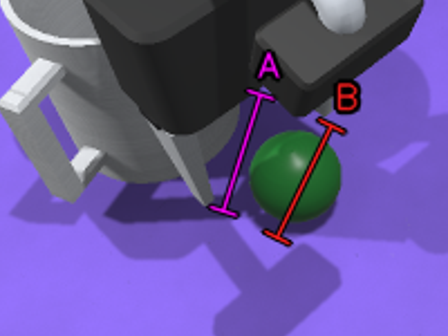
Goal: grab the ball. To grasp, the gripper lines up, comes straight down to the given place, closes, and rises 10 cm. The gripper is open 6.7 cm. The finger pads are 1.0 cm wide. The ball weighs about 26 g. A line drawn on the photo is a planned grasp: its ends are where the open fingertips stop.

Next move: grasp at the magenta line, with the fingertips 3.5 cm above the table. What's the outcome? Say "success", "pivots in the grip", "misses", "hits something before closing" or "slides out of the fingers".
misses
